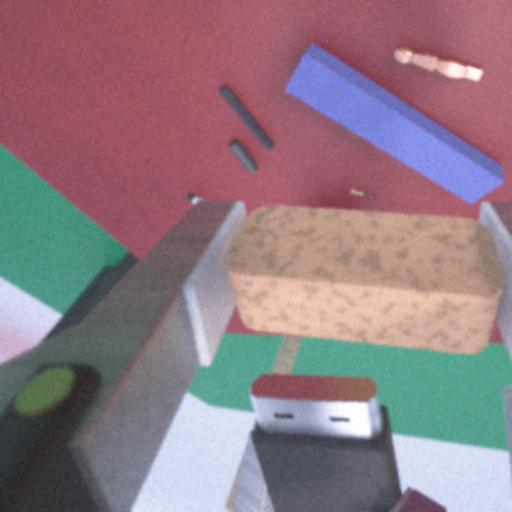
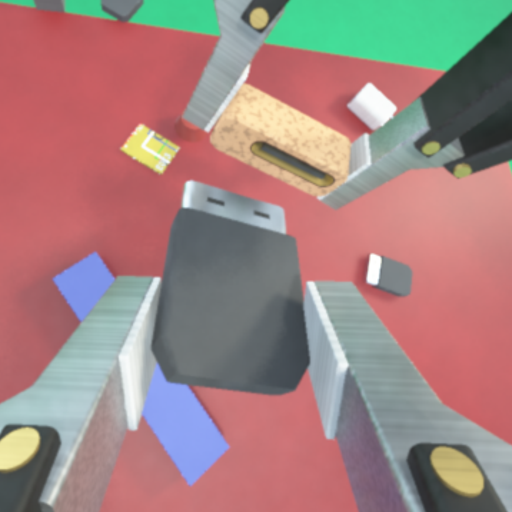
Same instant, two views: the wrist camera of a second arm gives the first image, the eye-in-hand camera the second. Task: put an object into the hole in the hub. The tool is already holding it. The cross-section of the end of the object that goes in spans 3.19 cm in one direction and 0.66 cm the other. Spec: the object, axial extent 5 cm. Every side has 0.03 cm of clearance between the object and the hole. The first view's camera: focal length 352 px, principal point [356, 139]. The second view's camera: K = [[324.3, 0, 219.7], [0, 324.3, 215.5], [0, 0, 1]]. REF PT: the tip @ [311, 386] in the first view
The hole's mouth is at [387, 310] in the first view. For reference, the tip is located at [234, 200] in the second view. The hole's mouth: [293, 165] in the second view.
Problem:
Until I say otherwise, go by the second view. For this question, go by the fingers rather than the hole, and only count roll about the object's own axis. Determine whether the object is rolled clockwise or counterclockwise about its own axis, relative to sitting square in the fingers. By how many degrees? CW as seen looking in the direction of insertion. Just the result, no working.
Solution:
23 degrees clockwise

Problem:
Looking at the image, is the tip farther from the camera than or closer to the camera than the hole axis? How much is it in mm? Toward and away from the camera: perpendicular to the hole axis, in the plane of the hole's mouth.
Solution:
10 mm closer

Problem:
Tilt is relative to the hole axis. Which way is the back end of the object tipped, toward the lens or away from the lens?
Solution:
Toward the lens

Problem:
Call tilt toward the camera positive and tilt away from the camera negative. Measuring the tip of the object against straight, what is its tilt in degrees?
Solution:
-9°

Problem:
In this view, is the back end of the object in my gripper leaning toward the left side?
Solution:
No
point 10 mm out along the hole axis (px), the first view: [386, 339]
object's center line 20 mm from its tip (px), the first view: [325, 446]
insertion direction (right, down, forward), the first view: [-0.02, -0.87, -0.49]
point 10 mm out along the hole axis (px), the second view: [288, 187]
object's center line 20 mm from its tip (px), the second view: [233, 259]
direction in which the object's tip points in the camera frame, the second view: [0.04, -0.78, 0.62]
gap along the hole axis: 26 mm
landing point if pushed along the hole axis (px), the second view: [254, 136]
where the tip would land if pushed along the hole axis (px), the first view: [300, 319]

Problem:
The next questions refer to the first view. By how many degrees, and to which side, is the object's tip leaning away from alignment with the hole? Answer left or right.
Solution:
6 degrees, left

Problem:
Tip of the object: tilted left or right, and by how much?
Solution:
Left by 6°
